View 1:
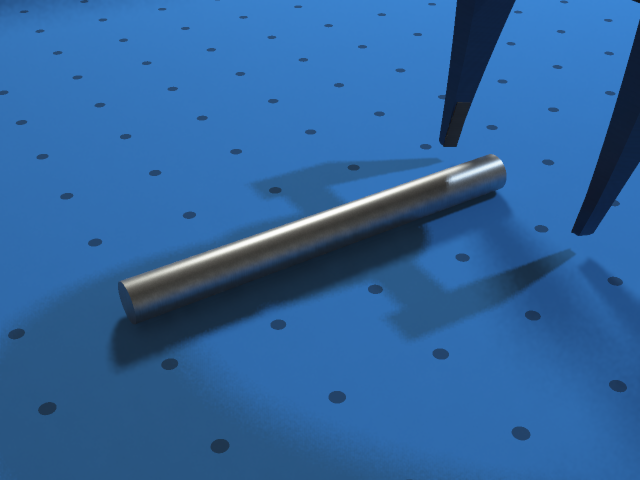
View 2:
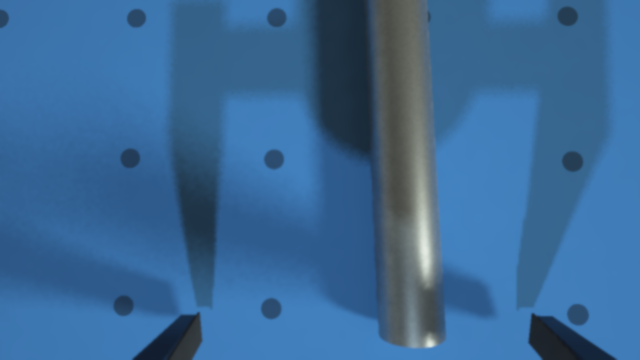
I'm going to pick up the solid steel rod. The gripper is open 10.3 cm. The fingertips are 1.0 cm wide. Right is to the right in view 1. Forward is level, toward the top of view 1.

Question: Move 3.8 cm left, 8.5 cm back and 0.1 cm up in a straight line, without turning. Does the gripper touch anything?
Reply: Yes.
